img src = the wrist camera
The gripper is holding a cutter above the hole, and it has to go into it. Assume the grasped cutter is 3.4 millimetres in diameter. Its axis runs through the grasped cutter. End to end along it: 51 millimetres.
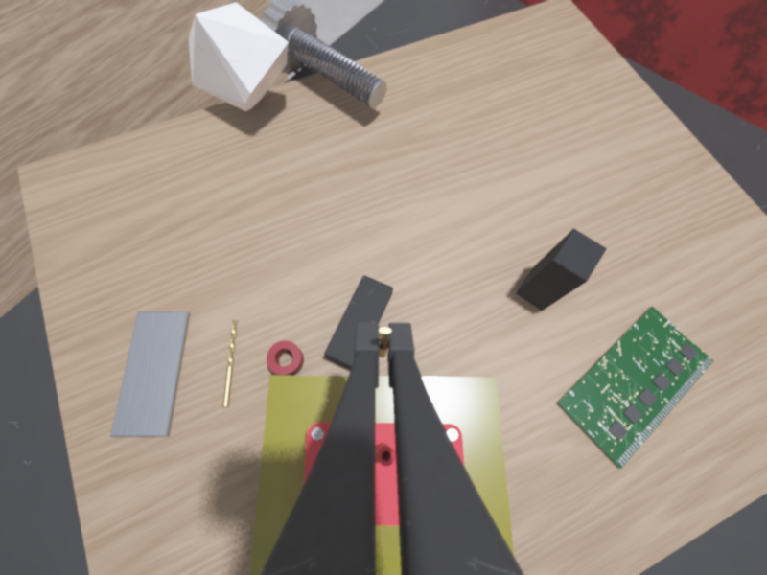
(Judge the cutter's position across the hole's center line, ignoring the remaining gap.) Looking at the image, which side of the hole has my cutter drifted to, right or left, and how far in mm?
Left, 1.5 mm
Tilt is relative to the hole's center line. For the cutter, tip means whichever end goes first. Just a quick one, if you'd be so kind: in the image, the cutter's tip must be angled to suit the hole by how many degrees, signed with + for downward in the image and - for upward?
+2.4°
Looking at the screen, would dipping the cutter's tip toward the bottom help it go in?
Yes
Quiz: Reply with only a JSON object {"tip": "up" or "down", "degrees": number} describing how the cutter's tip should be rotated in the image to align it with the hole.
{"tip": "down", "degrees": 2.4}
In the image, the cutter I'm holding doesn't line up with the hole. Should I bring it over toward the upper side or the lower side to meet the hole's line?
lower
